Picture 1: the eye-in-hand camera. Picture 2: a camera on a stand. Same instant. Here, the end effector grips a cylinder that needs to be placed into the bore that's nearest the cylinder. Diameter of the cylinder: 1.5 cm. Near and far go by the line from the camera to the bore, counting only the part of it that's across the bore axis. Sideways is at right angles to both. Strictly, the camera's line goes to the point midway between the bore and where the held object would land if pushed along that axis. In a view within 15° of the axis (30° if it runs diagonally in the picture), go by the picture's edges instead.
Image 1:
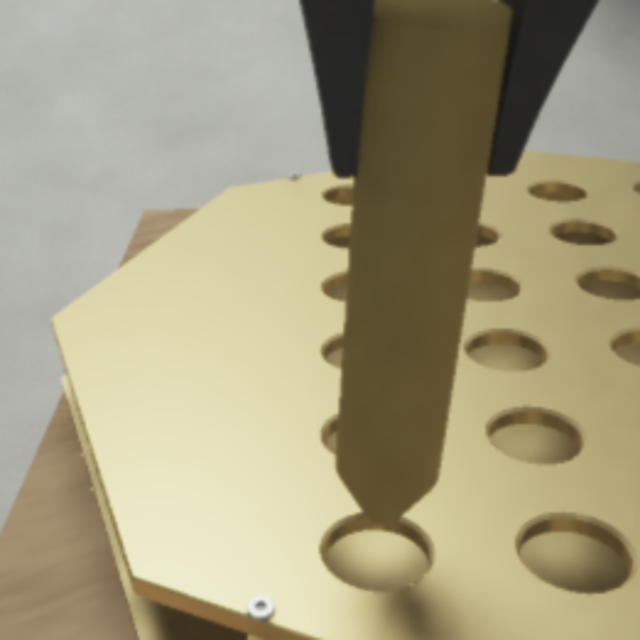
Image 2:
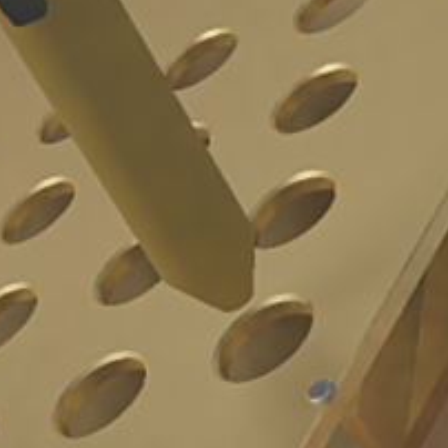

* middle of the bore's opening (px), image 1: (376, 549)
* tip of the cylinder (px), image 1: (381, 511)
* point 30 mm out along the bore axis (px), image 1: (380, 384)
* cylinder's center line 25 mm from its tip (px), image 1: (396, 376)
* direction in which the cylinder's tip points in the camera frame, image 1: [0.00, 0.82, 0.58]
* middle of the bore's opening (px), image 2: (262, 337)
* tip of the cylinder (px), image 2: (236, 299)
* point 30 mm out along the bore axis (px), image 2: (149, 192)
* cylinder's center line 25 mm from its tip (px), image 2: (154, 165)
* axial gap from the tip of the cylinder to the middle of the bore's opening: 8 mm
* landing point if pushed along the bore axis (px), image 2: (263, 334)
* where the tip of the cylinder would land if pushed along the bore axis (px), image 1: (380, 549)

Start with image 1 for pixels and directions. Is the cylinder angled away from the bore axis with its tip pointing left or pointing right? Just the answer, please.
left

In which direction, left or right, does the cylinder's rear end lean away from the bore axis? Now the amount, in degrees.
3 degrees right

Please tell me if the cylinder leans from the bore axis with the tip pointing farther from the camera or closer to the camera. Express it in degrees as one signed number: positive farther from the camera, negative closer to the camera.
5

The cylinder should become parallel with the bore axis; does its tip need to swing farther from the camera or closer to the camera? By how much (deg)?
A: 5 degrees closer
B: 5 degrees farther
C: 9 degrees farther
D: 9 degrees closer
A
